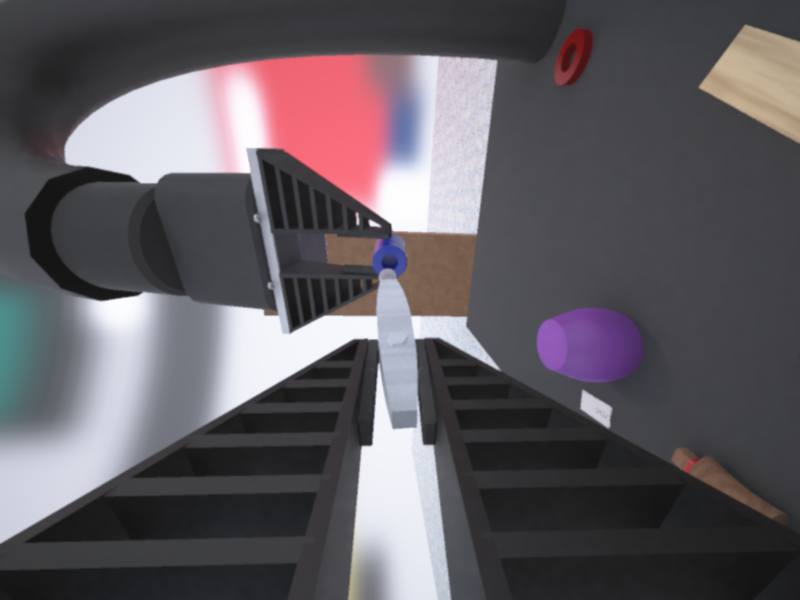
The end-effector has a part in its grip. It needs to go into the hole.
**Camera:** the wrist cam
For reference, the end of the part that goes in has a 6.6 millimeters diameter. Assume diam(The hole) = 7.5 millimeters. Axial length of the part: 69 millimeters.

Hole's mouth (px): (389, 262)
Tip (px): (387, 276)
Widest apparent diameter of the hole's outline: 17 px
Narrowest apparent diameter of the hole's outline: 16 px
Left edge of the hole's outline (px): (381, 262)
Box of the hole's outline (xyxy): [381, 254, 398, 270]
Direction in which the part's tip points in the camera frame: [-0.08, -0.45, 0.89]
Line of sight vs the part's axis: 22 deg
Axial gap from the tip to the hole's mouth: 20.2 mm
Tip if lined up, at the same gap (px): (389, 279)
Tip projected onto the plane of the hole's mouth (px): (388, 260)

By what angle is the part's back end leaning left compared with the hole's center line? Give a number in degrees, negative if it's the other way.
-4

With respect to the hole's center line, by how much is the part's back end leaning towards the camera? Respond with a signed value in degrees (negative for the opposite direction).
-1

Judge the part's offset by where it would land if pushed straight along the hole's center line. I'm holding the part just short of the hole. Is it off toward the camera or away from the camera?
It's off toward the camera.

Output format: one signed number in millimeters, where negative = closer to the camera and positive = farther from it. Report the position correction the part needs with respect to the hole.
1.1

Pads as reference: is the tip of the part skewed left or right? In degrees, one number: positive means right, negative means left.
-4
